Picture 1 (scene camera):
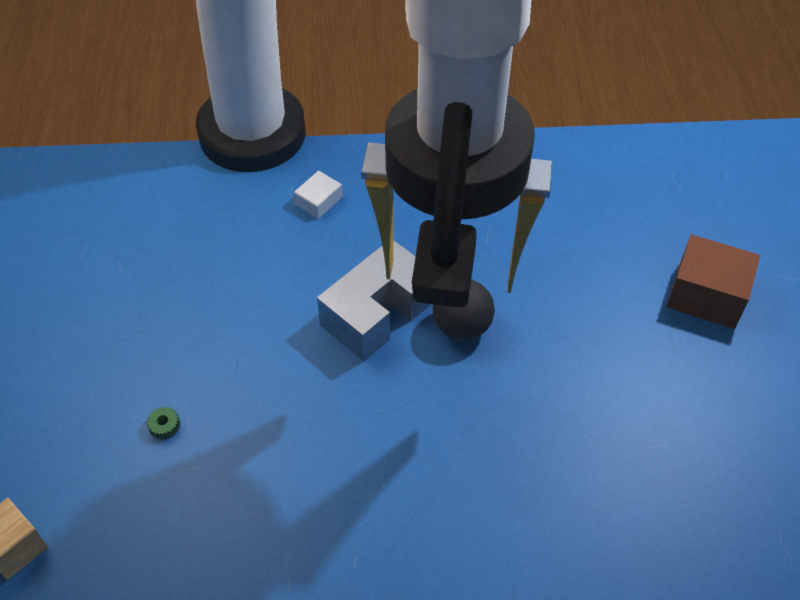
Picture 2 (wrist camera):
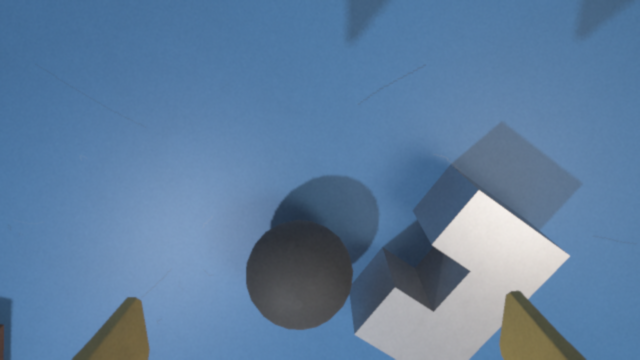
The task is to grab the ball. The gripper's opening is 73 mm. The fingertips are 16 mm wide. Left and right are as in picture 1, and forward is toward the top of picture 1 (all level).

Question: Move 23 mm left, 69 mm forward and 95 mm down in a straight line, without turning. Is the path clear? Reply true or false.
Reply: false
